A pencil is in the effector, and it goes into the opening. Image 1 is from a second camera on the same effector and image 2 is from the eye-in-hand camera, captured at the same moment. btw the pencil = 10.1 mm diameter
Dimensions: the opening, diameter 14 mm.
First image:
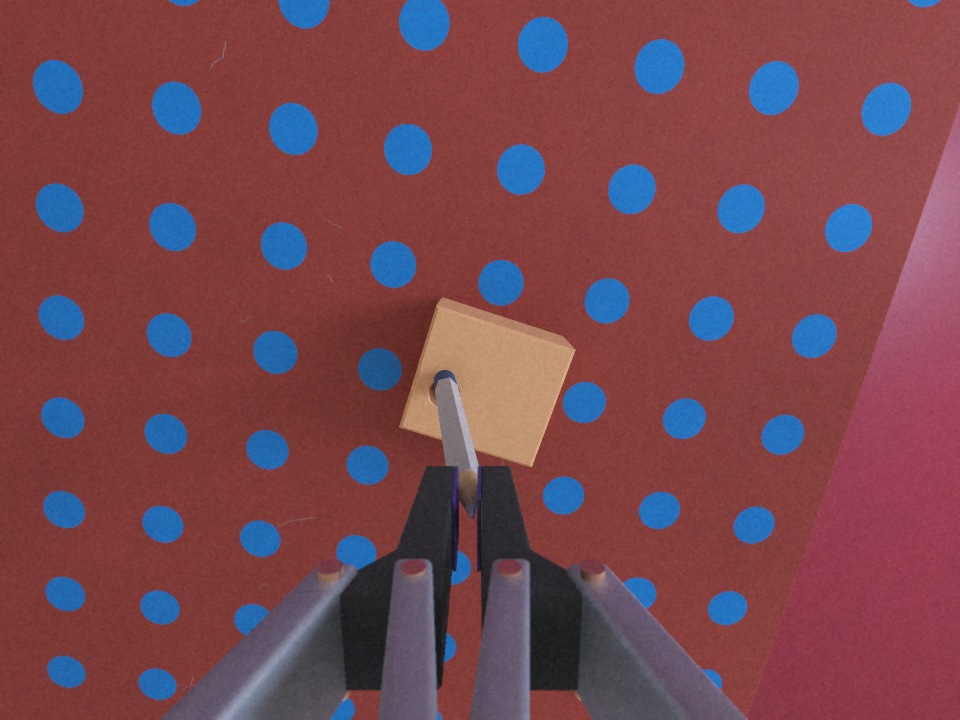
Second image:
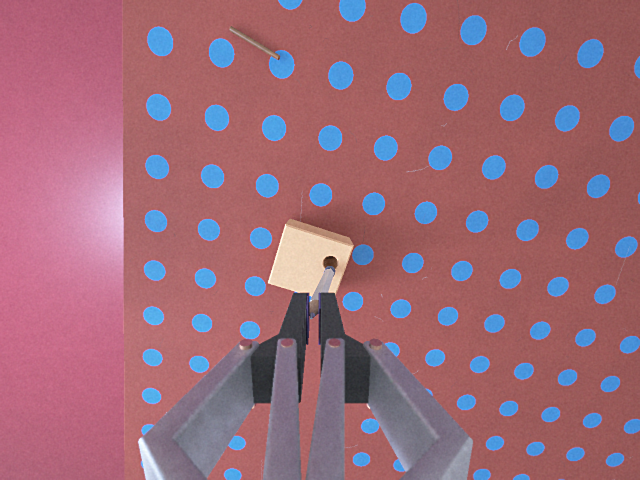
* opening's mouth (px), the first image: (443, 394)
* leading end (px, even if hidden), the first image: (444, 379)
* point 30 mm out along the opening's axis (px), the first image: (438, 415)
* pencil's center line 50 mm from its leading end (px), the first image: (454, 427)
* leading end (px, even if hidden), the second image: (330, 270)
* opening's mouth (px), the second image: (330, 263)
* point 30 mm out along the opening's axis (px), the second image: (332, 274)
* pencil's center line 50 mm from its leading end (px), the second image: (323, 287)
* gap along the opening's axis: 0.8 mm
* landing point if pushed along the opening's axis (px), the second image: (330, 270)
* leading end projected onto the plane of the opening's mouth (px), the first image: (444, 379)
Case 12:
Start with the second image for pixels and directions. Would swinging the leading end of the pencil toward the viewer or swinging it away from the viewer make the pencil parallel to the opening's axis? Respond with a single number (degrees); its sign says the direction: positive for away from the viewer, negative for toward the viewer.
-7
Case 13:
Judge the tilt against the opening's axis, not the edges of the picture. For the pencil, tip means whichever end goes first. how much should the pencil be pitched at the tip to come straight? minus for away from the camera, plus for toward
+7°
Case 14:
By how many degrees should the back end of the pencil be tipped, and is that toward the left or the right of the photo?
7°, toward the right.
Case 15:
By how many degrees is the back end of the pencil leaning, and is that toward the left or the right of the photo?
7°, toward the left.
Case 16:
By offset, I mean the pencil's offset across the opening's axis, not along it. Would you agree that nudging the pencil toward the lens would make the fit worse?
No
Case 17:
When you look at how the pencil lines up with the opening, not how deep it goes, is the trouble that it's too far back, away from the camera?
Yes
